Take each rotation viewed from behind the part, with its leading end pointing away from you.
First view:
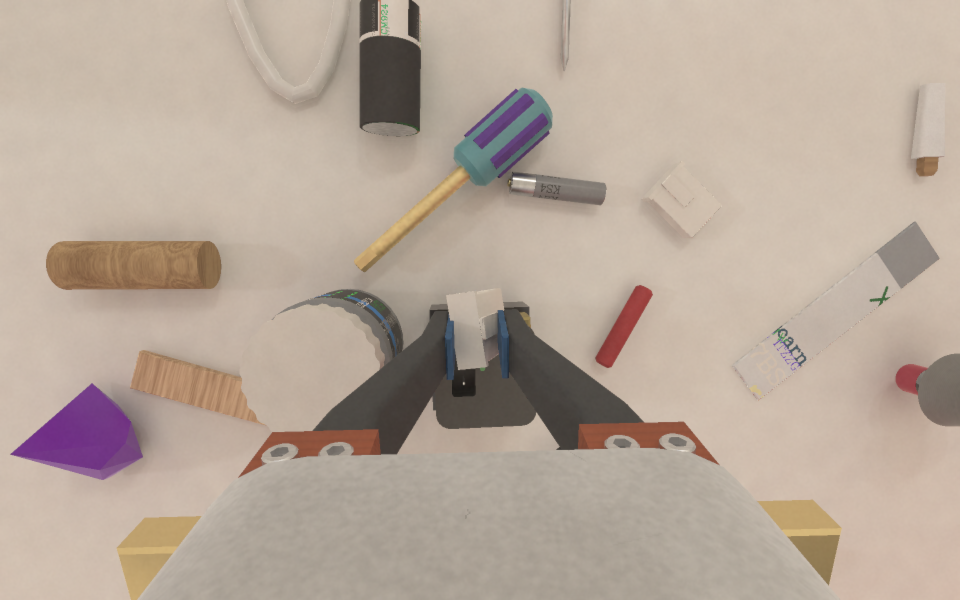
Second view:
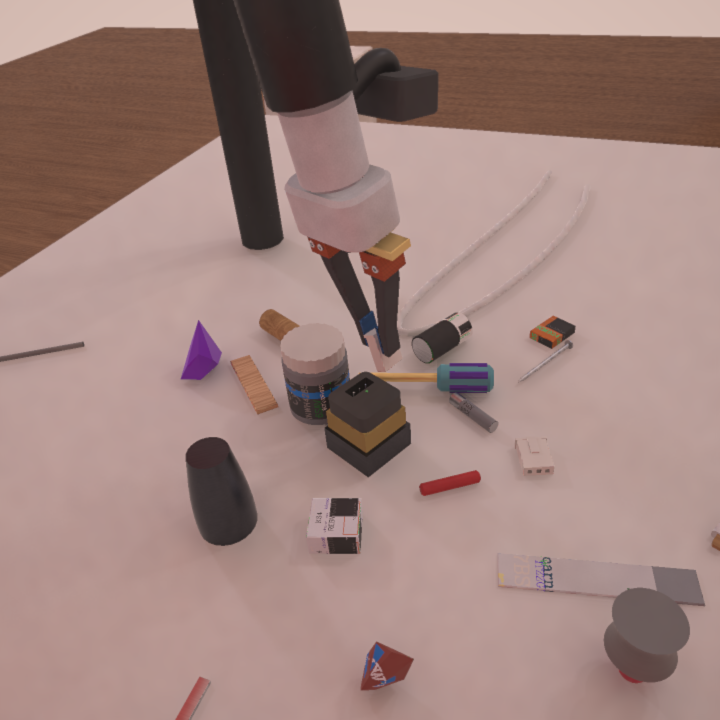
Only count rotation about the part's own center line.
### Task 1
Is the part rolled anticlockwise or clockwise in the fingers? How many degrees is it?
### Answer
Anticlockwise, 8°
